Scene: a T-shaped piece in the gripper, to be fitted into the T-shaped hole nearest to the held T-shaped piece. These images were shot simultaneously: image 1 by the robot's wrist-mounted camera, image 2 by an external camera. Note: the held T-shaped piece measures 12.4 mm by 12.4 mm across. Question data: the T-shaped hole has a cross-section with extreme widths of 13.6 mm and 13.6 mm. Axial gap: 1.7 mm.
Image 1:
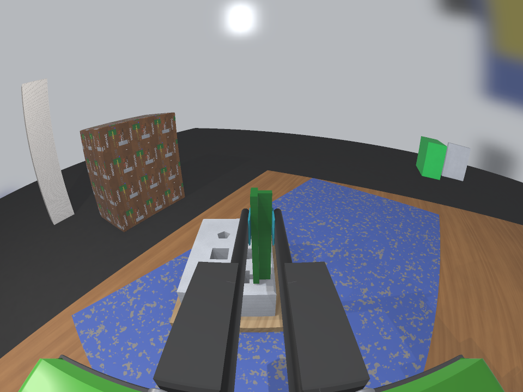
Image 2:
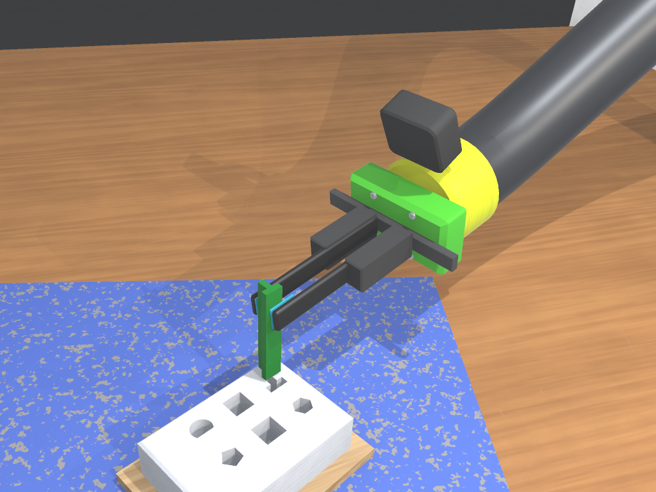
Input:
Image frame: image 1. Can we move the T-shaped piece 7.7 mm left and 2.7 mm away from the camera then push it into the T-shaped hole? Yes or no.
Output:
Yes. It's already straight, so go ahead.

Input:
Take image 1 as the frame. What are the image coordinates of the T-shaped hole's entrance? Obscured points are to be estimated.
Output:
[251, 276]

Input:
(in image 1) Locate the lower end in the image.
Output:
[261, 277]

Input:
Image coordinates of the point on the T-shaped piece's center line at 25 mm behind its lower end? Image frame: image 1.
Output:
[261, 251]

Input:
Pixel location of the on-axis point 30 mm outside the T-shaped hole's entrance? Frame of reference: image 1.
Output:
[250, 245]

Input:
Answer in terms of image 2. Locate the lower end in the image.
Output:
[267, 370]

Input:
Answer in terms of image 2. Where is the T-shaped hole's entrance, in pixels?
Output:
[272, 381]

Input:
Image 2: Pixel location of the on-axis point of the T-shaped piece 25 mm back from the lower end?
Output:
[267, 341]

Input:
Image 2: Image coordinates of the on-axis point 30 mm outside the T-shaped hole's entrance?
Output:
[272, 346]

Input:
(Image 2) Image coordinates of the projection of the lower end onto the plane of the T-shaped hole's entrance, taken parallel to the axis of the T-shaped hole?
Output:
[267, 372]

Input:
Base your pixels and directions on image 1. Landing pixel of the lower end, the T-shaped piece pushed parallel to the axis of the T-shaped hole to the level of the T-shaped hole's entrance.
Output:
[261, 279]

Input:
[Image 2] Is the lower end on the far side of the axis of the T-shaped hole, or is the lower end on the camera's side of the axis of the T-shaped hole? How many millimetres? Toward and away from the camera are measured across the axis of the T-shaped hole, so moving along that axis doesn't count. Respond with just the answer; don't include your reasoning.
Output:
7.5 mm to the far side

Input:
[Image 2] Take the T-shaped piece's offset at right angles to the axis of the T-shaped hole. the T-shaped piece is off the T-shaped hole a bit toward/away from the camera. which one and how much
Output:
away, 7.5 mm
